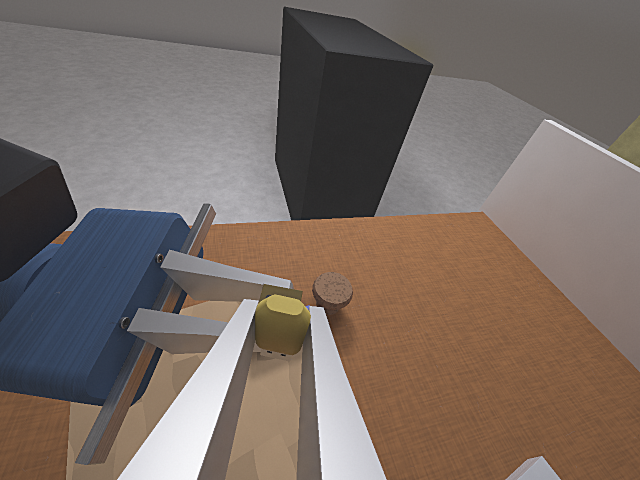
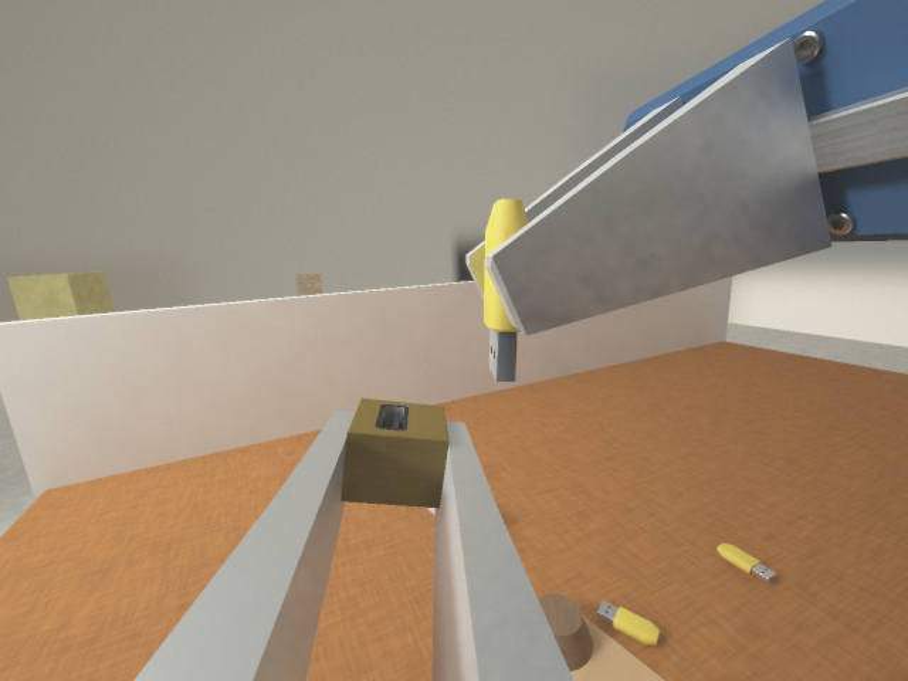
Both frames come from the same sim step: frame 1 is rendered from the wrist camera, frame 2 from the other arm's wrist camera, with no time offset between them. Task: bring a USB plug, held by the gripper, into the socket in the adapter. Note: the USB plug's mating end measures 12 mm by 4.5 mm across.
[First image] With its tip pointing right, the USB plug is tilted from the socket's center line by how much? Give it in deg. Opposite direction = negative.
-1
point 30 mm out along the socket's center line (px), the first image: (282, 275)
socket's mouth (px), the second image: (393, 416)
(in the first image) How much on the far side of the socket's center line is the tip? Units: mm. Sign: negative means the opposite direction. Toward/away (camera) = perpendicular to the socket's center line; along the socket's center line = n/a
-24.8
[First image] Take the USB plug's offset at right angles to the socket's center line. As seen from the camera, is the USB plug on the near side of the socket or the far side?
near
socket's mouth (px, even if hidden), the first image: (279, 303)
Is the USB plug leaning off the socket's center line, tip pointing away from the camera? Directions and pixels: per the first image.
no
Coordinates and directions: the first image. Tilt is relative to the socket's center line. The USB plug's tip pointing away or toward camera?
toward
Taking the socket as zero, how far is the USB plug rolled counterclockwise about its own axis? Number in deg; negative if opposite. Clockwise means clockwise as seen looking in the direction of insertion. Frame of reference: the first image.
-2
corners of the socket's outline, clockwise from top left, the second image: (384, 405), (404, 407), (402, 428), (379, 426)
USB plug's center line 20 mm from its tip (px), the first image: (280, 332)
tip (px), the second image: (501, 375)
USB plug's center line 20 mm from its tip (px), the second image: (504, 291)
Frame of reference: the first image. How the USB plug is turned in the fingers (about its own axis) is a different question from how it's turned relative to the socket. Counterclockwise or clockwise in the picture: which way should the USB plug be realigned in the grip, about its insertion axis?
counterclockwise
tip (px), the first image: (276, 352)
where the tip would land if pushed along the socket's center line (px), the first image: (276, 358)
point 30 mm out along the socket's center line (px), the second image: (407, 286)
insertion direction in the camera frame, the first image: [-0.15, 0.55, 0.82]
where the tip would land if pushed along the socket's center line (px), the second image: (494, 420)
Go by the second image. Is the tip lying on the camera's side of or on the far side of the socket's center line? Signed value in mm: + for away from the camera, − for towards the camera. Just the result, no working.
6.6
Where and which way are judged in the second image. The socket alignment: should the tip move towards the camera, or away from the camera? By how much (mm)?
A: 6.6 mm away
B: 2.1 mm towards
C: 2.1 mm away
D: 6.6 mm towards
D
